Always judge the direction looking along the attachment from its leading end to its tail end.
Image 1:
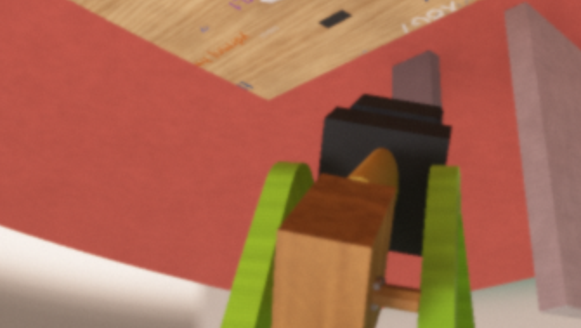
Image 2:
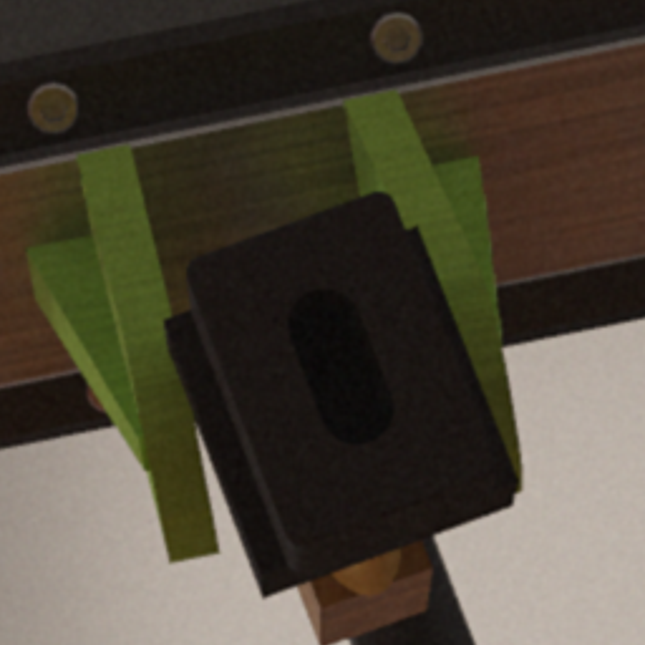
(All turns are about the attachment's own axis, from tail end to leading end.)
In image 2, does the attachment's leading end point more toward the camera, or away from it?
Toward
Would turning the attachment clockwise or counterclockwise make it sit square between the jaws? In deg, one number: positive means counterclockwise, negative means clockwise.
-9
